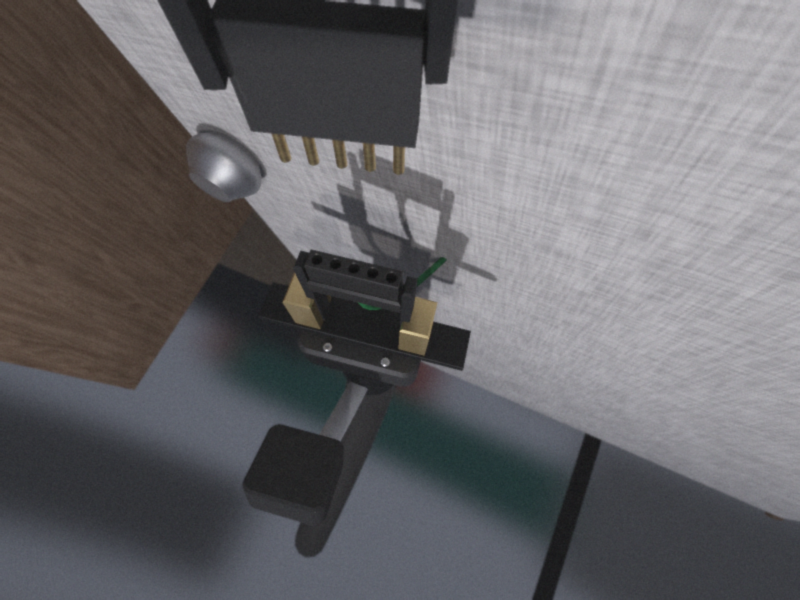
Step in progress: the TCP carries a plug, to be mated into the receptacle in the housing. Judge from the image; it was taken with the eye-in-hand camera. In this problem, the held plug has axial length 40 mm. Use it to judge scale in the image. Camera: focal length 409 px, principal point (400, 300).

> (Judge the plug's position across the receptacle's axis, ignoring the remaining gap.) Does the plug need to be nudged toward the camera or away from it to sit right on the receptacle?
Toward it

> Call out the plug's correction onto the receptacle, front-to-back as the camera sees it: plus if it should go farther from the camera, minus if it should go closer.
-1.5 mm

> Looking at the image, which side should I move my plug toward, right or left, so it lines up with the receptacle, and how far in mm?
Left, 2.0 mm

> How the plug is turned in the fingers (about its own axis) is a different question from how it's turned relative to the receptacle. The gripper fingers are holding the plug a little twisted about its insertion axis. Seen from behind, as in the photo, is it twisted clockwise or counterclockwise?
Clockwise

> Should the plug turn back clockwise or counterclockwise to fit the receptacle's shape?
clockwise

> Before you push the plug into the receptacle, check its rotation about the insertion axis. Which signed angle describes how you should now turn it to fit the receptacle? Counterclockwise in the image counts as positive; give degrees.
-7°
